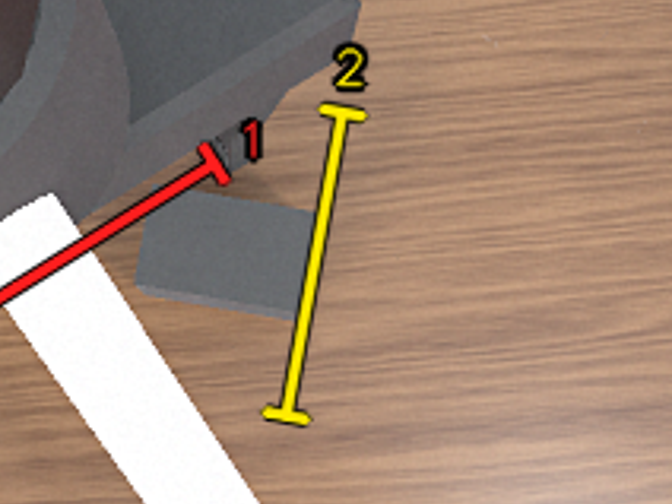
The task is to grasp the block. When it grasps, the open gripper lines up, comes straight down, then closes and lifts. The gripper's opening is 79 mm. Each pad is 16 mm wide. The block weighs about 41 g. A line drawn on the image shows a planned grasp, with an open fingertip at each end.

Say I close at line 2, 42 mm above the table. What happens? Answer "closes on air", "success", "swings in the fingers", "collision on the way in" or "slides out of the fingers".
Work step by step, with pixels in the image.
Open fingertips: (286, 415) and (342, 112)
Way in: clear.
Between the pads: nothing. They close 4 mm short of it.
Answer: closes on air
